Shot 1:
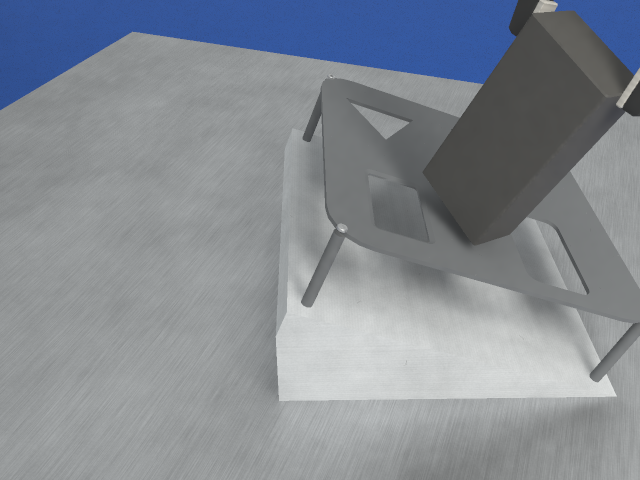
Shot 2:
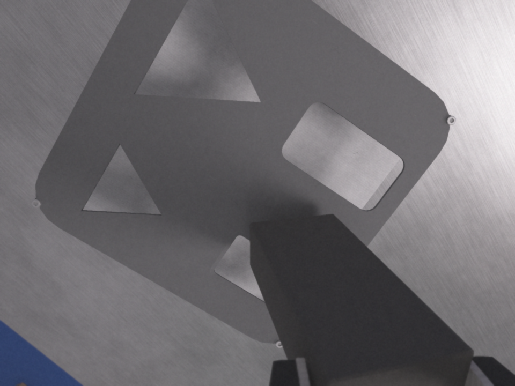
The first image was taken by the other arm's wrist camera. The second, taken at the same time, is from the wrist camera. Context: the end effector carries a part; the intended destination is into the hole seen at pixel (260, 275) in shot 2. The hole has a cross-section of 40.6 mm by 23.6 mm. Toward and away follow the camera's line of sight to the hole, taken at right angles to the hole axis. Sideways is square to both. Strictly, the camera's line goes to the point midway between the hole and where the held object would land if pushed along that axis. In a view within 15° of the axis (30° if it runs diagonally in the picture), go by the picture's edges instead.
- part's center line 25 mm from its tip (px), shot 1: (497, 163)
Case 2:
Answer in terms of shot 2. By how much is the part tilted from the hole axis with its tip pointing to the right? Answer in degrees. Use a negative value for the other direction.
-11
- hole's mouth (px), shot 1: (398, 204)
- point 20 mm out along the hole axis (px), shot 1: (418, 165)
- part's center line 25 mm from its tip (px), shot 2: (312, 270)
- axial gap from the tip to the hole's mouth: 9.6 mm
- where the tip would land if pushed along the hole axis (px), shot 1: (455, 221)
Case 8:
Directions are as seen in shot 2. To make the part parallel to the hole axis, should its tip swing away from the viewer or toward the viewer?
away
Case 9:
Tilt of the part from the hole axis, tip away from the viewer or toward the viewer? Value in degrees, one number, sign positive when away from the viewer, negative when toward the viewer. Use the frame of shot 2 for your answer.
-10
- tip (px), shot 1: (465, 203)
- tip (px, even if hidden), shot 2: (291, 239)
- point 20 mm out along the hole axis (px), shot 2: (261, 295)
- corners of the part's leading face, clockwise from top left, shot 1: (422, 172), (458, 164), (509, 234), (473, 245)
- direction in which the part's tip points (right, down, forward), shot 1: [-0.34, 0.57, 0.75]
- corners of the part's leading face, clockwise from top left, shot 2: (250, 223), (332, 214), (329, 254), (250, 264)
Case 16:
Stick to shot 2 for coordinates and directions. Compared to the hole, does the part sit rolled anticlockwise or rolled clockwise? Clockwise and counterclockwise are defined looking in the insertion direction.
anticlockwise
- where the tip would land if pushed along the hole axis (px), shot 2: (289, 232)
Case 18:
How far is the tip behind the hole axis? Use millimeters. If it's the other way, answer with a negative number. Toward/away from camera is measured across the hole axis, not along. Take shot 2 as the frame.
-19.7
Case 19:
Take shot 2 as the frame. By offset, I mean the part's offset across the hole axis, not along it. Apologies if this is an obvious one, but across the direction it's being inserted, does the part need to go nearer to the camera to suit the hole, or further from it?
further
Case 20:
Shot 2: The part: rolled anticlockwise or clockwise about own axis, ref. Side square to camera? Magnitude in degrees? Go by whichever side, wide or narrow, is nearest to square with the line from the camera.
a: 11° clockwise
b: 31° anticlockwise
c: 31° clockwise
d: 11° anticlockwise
c
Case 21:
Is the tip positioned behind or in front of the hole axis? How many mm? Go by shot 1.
10.7 mm behind
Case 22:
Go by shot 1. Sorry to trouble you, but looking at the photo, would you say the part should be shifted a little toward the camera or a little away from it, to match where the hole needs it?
toward
